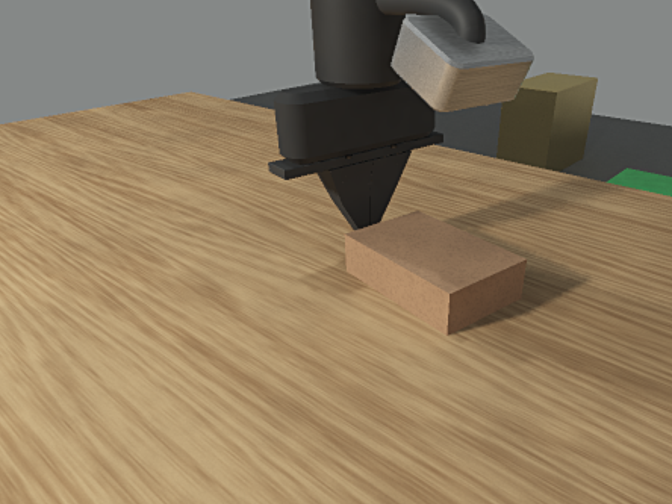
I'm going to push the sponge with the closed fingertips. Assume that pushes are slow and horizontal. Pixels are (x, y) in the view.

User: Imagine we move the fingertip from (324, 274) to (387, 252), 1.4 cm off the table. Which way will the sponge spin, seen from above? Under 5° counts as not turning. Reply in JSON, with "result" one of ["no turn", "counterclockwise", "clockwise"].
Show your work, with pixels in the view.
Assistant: In the view, it goes mostly right.
The center of mass is at (430, 265).
The push's line passes above the center of mass.
Pushing right, above the center of mass, turns it clockwise.
Answer: {"result": "clockwise"}
